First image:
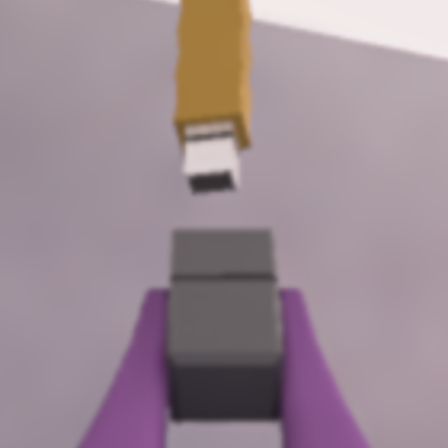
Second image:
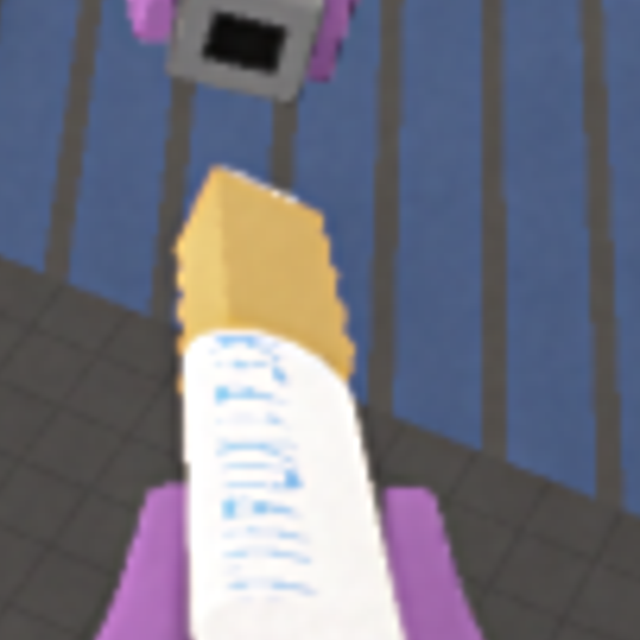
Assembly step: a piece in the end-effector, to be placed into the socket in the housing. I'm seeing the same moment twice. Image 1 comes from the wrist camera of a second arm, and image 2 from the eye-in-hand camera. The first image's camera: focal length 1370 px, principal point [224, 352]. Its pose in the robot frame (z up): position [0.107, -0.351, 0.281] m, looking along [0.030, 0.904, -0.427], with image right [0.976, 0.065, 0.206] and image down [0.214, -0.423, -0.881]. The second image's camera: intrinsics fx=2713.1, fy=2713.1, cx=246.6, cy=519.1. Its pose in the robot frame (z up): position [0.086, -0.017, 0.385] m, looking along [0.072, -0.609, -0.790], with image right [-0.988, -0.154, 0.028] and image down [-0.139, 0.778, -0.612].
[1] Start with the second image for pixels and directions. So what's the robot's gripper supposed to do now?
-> Tilt the piece's rear end 2° left and 17° farther from the camera, pivoting on its tip. Turn it 11° counterclockwise, as seen from its rear end. Shift the piece 1 mm left and 3 mm closer to the camera. Then push it straight in.
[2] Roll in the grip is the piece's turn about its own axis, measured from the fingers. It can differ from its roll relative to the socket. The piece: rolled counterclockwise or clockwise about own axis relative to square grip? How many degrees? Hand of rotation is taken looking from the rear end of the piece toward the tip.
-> 25° clockwise
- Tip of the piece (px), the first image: [211, 182]
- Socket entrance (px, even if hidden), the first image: [222, 261]
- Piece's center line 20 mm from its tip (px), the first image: [214, 73]
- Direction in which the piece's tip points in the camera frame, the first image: [-0.01, 0.84, -0.54]
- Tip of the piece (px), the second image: [246, 204]
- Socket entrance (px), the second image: [244, 43]
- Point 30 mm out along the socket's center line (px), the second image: [238, 222]
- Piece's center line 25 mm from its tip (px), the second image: [257, 290]
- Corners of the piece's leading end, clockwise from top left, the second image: [222, 164], [293, 196], [270, 244], [199, 213]
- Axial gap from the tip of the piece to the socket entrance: 22 mm
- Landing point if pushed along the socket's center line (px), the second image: [250, 75]
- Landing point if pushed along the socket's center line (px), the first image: [212, 281]
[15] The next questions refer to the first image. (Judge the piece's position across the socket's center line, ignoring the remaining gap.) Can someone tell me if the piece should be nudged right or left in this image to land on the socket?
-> It should be nudged right.
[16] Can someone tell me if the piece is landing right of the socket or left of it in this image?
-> It's landing left of it.
